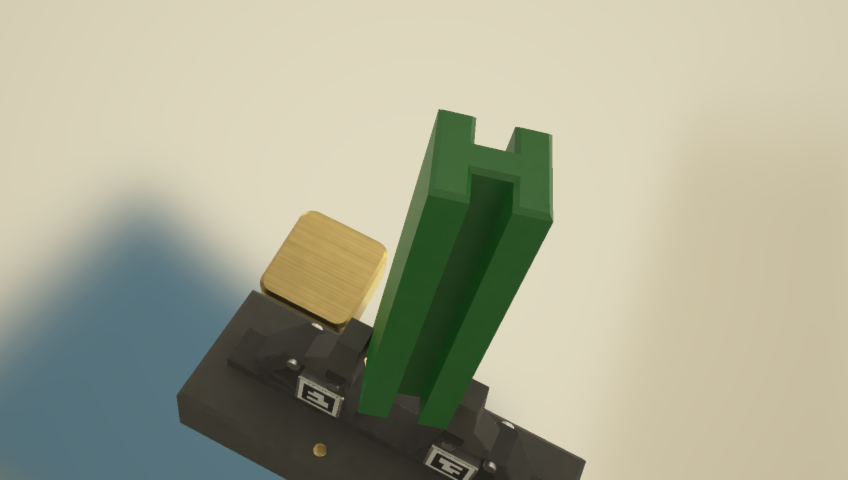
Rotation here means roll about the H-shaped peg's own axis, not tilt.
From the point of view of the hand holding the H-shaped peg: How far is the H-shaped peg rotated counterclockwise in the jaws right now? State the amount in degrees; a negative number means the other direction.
-18
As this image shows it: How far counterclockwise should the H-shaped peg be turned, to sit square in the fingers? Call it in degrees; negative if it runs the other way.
-18
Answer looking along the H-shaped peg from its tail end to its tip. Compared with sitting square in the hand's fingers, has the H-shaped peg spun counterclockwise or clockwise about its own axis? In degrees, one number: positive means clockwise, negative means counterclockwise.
+18
